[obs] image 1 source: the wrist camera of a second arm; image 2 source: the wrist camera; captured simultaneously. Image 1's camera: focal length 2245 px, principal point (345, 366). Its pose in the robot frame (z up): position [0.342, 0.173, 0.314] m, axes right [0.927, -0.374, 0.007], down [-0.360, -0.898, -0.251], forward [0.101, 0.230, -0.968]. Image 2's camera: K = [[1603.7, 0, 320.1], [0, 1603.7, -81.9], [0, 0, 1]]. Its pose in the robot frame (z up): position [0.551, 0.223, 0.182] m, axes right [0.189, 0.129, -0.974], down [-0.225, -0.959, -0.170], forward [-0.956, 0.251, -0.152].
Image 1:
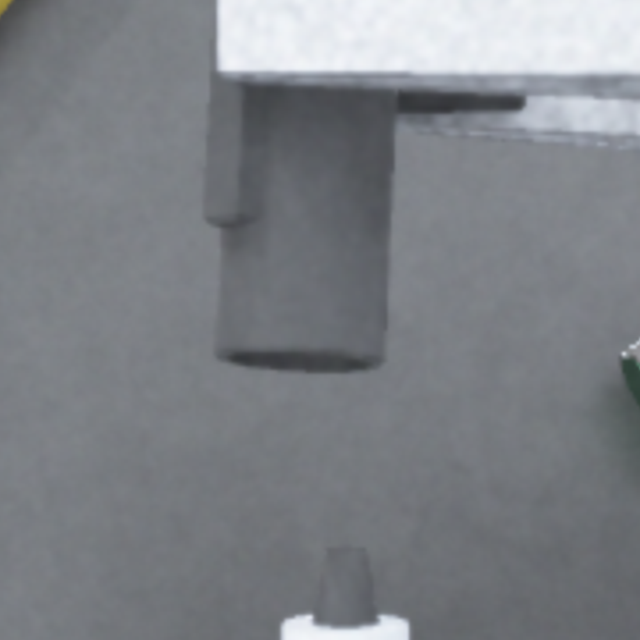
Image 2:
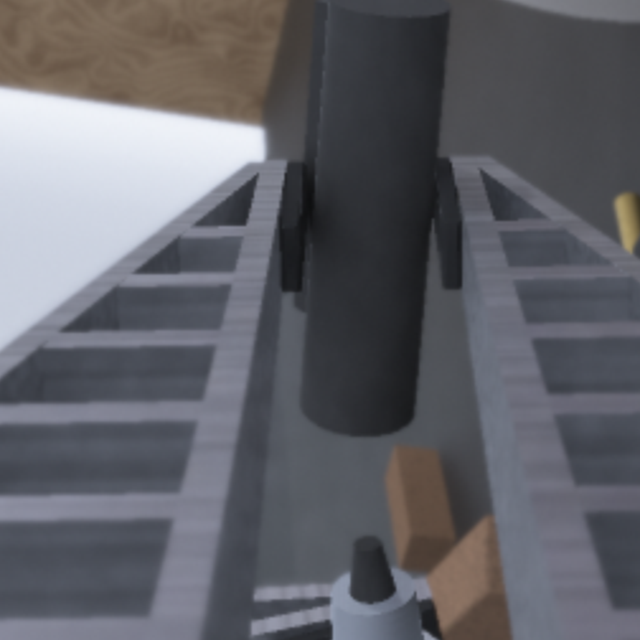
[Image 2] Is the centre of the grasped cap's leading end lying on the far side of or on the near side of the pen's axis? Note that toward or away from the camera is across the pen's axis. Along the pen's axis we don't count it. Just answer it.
far side

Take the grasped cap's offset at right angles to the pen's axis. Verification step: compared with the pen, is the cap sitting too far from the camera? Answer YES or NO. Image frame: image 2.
YES

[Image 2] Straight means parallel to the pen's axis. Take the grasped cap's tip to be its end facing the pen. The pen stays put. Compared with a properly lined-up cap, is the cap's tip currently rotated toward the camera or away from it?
The tip is rotated 2° away from the camera.

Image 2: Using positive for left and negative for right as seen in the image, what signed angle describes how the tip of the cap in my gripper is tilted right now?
10°

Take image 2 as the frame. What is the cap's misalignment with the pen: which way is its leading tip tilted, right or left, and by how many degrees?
Left, 10 degrees

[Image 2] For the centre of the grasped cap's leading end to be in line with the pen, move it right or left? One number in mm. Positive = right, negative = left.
-0.5

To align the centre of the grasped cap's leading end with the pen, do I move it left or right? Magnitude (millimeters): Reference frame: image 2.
left, 0.5 mm
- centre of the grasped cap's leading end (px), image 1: (299, 362)
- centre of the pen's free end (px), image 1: (345, 549)
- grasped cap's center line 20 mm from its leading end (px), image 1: (311, 119)
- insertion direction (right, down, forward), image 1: [0.00, 1.00, 0.05]
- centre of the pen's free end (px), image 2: (367, 543)
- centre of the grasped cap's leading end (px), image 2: (356, 409)
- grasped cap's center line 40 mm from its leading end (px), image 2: (383, 85)
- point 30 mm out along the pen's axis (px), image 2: (340, 303)
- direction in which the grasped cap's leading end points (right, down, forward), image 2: [-0.07, 0.98, 0.19]
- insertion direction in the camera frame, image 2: [0.11, 0.98, 0.16]
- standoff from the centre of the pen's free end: 15.0 mm
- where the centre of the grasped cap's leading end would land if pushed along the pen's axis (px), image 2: (369, 525)
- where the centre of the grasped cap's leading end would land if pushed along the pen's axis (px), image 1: (299, 547)
